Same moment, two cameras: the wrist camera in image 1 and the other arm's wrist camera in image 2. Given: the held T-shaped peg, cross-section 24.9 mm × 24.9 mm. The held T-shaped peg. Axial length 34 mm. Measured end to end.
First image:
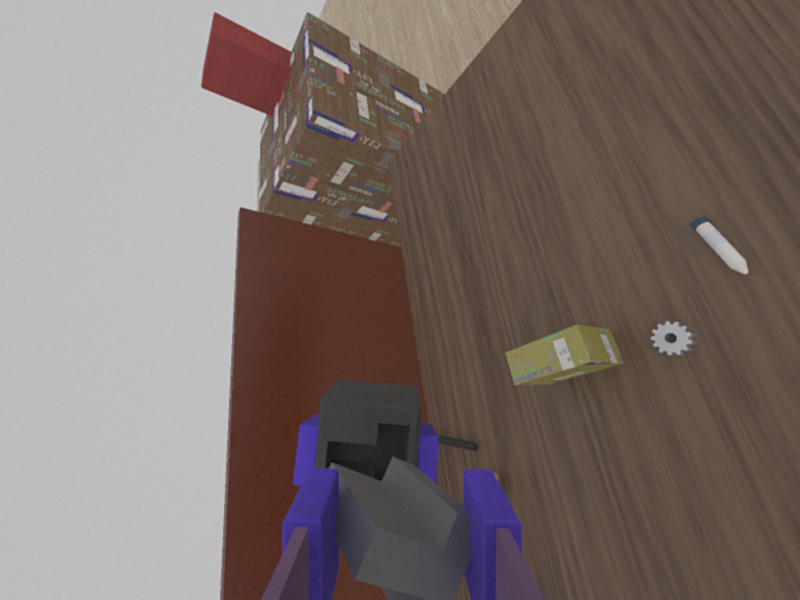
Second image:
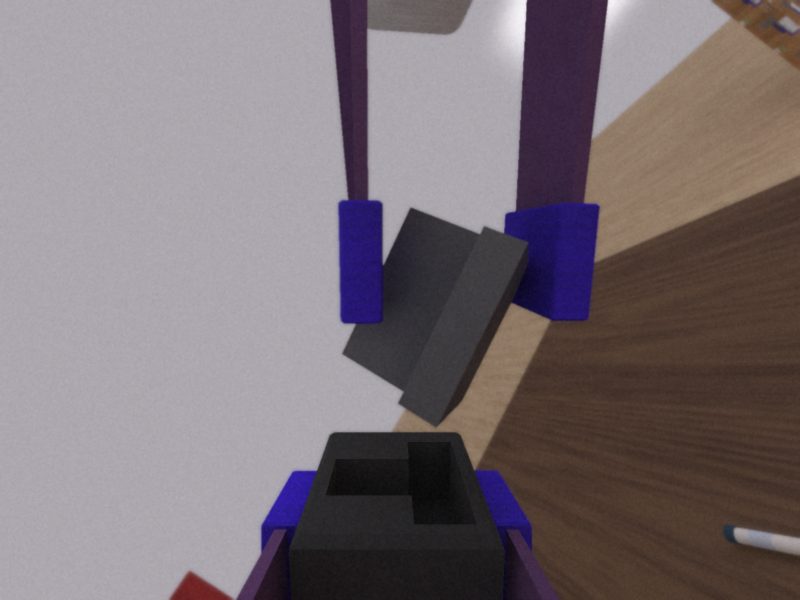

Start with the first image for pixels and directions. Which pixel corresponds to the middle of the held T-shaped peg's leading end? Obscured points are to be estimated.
(361, 492)
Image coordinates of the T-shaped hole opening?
(366, 463)
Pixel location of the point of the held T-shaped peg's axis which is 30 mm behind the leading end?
(408, 556)
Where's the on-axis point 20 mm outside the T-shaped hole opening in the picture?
(359, 491)
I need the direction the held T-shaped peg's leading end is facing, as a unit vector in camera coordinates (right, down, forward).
[-0.41, 0.04, 0.91]
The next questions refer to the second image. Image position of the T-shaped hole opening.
(396, 475)
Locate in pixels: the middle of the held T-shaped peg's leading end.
(398, 381)
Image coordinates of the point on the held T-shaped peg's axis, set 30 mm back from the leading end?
(461, 251)
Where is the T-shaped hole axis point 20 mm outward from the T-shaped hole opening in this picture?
(396, 387)
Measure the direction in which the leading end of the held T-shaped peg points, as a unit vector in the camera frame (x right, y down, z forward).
[-0.43, 0.90, 0.07]
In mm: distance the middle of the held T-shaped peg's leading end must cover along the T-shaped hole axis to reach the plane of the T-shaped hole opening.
21 mm
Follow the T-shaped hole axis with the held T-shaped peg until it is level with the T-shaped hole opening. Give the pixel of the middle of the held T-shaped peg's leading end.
(398, 474)
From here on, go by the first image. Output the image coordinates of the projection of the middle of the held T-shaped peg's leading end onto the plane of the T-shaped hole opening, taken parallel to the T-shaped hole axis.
(367, 462)
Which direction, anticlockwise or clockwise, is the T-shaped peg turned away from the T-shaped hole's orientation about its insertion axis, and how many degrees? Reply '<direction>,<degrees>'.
clockwise,23
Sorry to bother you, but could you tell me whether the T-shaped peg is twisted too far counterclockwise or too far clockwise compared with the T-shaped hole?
Clockwise
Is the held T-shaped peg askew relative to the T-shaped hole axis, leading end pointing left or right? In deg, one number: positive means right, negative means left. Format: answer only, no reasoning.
-25
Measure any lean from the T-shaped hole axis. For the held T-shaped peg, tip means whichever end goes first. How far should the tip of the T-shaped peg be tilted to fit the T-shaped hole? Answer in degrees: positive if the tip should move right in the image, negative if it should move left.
+25°
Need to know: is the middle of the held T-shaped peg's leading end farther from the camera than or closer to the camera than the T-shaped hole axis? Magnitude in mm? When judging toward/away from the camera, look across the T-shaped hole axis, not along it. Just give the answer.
0 mm
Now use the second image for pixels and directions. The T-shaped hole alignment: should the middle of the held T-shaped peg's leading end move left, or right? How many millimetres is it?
0 mm
